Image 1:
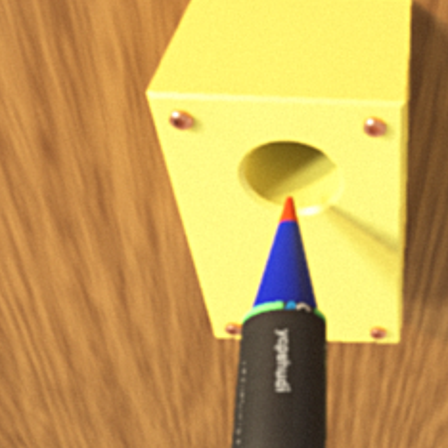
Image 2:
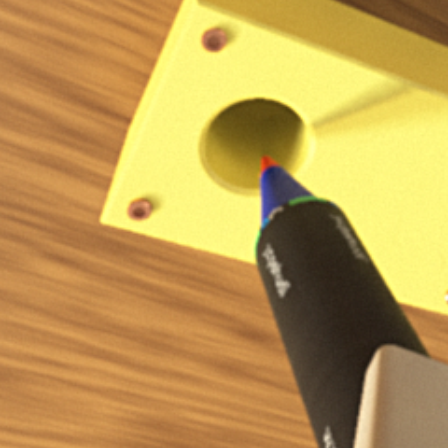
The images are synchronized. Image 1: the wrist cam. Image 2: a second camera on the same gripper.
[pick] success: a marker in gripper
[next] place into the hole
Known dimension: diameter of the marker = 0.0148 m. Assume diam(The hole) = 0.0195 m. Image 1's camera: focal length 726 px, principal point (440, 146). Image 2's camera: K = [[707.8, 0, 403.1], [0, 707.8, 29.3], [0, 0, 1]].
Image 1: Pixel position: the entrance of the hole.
(291, 179)

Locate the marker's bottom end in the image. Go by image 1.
(289, 198)

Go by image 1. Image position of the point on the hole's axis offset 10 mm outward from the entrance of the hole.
(283, 216)

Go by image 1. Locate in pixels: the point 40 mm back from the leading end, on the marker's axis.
(281, 396)

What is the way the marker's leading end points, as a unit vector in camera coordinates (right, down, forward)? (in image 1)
[-0.10, -0.77, 0.63]

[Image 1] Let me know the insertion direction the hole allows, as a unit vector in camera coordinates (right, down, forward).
[0.00, -0.67, 0.74]

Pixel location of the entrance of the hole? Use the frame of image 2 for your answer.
(257, 147)

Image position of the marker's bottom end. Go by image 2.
(265, 159)

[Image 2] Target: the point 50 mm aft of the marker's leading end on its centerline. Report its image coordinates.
(353, 349)

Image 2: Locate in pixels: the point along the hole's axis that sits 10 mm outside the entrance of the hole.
(259, 175)

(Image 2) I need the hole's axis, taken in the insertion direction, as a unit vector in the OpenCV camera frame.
[-0.21, -0.34, 0.92]

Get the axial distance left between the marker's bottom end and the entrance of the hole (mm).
4 mm

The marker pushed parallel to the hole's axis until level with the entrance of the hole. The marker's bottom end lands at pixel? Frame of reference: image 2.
(264, 148)

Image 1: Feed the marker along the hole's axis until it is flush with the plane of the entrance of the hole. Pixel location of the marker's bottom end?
(292, 184)

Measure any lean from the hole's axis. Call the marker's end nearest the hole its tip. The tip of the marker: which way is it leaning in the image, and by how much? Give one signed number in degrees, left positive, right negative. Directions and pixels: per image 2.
10°

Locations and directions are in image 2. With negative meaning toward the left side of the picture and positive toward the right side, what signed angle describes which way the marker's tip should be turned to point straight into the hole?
+10°

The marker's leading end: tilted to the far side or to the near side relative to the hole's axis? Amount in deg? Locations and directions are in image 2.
Far side, 2 degrees

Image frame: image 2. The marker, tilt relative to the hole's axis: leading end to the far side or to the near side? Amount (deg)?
Far side, 2 degrees

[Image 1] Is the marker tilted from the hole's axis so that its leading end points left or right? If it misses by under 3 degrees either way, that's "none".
Left

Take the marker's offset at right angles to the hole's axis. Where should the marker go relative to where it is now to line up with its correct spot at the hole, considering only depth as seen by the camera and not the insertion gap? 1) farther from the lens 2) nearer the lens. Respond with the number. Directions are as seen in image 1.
2

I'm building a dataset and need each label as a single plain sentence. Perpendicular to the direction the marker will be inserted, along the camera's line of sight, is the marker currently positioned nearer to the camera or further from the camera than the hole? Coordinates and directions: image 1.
It is positioned further from the camera.
